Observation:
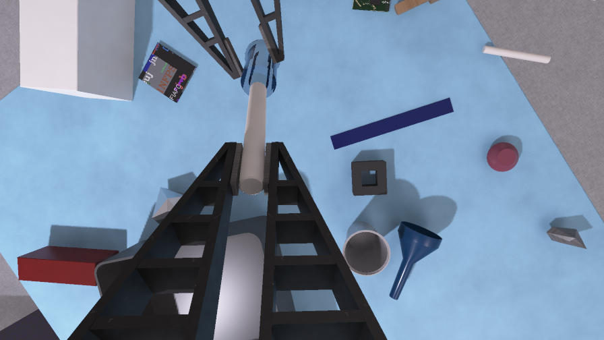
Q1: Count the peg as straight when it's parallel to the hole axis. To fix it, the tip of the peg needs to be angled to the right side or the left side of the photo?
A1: It needs to be angled to the right side.

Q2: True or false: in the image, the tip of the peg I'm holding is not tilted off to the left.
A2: False

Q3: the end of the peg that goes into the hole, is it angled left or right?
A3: left

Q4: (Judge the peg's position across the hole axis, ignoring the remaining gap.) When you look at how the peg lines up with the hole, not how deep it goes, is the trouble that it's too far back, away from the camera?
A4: No

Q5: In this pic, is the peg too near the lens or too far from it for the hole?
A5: Too near

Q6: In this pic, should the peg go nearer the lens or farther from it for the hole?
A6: Farther
